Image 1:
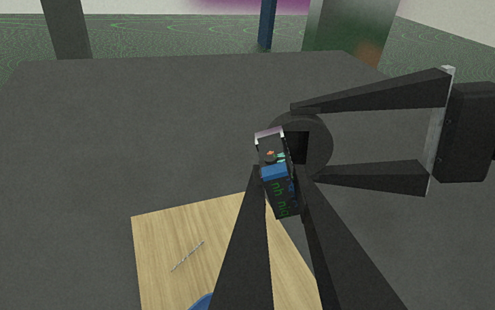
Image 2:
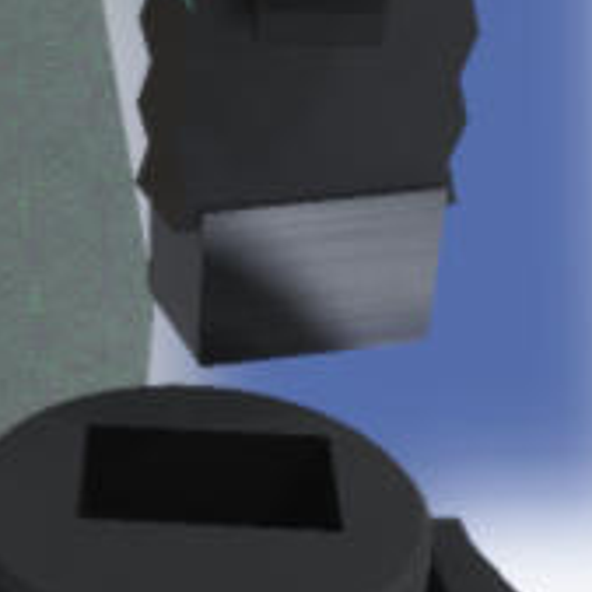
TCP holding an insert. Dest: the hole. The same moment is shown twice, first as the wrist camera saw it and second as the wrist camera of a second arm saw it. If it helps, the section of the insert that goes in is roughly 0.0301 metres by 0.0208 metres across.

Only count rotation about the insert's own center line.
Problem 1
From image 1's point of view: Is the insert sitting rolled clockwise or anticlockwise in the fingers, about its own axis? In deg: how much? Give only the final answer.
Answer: anticlockwise, 18 degrees

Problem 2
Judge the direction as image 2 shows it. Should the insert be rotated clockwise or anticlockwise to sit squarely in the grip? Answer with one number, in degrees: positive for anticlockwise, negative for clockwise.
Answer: -18
